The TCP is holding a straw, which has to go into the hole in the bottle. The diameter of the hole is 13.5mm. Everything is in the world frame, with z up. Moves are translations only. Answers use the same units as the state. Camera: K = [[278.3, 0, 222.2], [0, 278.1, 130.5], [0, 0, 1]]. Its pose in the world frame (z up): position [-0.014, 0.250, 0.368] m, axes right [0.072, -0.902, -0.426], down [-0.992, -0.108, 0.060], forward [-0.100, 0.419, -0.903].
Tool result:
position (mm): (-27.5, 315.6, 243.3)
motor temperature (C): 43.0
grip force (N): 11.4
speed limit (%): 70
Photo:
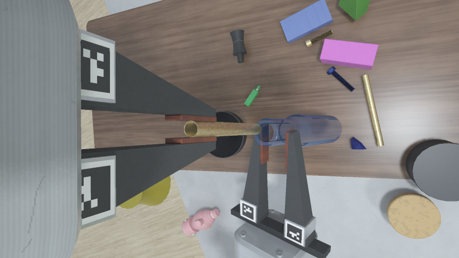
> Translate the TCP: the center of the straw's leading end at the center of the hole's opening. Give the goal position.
(-29.1, 308.8, 244.2)
